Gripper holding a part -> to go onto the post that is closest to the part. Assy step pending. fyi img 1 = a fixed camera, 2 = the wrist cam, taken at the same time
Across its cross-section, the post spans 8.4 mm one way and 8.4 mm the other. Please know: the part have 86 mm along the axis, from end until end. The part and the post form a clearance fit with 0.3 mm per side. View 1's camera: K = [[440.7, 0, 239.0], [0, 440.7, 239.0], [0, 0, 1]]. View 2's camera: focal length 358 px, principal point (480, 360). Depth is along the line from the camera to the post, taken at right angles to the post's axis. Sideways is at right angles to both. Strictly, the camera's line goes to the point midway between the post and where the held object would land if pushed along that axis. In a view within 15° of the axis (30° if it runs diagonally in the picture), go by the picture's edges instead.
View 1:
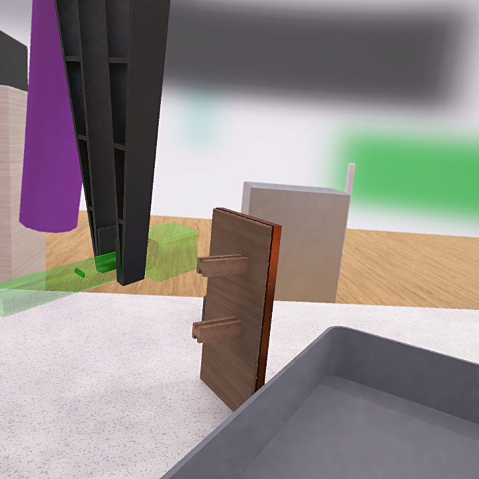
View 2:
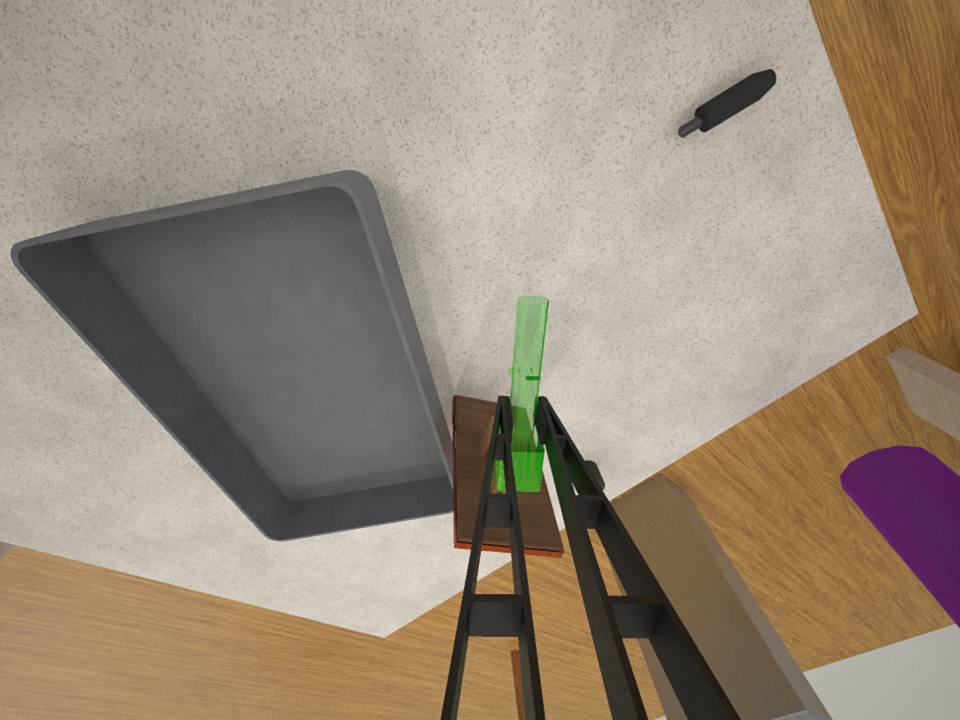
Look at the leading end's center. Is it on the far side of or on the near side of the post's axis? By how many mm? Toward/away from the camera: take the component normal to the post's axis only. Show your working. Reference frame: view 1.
View 1: leading end at (184, 245), post at (200, 267)
View 2: leading end at (516, 476), post at (506, 469)
Let g be the gap along the axis, d the offset away from view 1's camera, and s the offset downward in view 1
s ≈ -11.5 mm
In view 1 it looks 7.1 mm out along the axis: 0.88 g + 0.47 d + 0.01 s = 7.1
In view 2 it looks 5.4 mm across the axis (right is positive): 0.71 d - 0.7 s = 5.4
Solving: g = 10.2 mm, d = -3.7 mm
=> Near side, 3.7 mm
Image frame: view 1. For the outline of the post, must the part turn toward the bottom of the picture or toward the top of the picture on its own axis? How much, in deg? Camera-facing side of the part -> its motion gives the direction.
Up, 5 degrees
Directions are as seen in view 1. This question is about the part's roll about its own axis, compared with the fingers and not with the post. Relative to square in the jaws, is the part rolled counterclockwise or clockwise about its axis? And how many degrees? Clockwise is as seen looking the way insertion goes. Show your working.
Across its leading end, its midline runs from (184, 263) to (184, 226)
Square in the fingers, that would run from (184, 263) to (184, 226)
So it's rolled about 0°
=> 0 degrees
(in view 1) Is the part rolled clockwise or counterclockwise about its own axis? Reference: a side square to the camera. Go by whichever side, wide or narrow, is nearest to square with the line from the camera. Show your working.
Across its leading end, its midline runs from (184, 263) to (184, 226)
Square to the camera, that would run from (190, 264) to (178, 225)
So it's rolled about 27° clockwise
=> Clockwise
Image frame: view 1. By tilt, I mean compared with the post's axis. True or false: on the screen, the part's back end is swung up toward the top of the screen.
False
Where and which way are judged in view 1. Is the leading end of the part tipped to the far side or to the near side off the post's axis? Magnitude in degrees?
Far side, 12 degrees
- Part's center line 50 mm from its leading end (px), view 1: (91, 272)
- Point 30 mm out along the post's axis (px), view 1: (144, 271)
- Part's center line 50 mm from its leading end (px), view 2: (525, 385)
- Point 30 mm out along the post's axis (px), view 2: (527, 428)
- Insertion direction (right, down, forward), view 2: [-0.29, 0.81, 0.51]
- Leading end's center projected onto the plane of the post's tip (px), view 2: (509, 489)
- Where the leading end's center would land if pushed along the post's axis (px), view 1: (202, 244)
